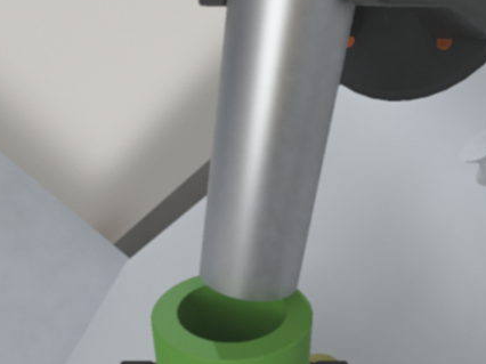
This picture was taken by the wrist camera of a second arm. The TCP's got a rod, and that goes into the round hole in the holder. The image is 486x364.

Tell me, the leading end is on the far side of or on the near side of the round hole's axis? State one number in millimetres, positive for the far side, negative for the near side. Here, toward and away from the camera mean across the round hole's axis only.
6.7
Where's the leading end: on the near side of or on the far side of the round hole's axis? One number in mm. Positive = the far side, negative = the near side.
6.7
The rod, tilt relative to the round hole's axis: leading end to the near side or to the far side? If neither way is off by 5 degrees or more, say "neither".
neither
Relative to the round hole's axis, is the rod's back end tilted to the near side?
No
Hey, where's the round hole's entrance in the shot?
[232, 308]
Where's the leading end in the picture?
[248, 276]
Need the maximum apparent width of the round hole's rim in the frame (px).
110 px
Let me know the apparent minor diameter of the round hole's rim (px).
62 px
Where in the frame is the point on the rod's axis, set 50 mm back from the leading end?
[287, 22]
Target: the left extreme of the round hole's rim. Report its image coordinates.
[177, 309]
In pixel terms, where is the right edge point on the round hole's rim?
[286, 307]
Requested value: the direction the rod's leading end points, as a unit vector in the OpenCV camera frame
[-0.13, 0.90, 0.42]
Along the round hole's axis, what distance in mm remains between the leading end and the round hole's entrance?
4.0 mm
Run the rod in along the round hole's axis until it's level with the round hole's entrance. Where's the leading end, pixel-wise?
[248, 291]
